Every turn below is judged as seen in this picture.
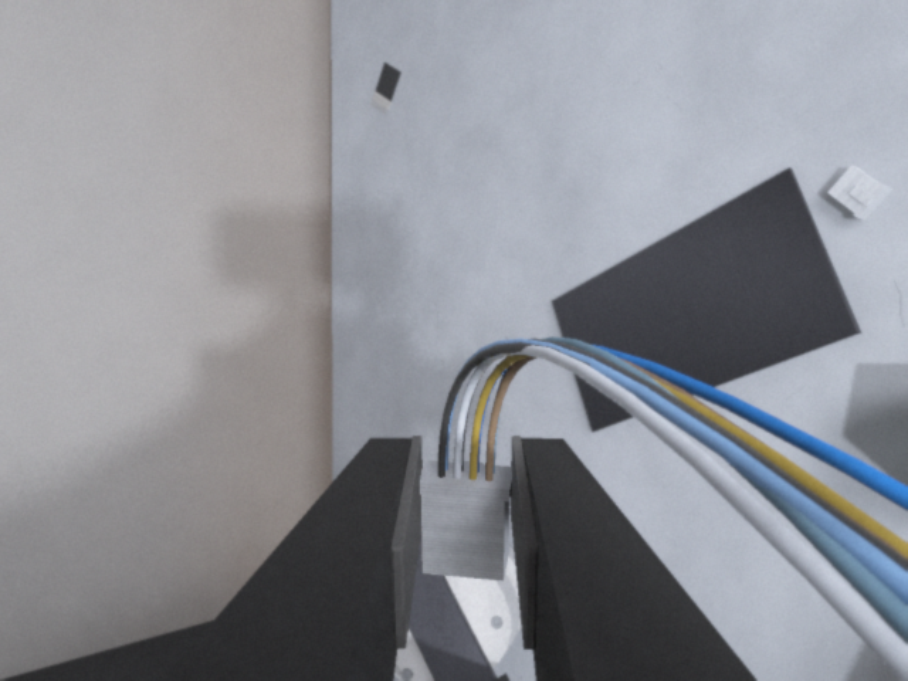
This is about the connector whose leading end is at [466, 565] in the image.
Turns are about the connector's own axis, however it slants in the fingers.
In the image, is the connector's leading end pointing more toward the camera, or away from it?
away
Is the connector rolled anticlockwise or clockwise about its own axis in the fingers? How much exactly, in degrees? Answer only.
9.0° clockwise
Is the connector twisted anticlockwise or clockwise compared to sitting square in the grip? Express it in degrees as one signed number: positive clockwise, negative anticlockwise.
9.0
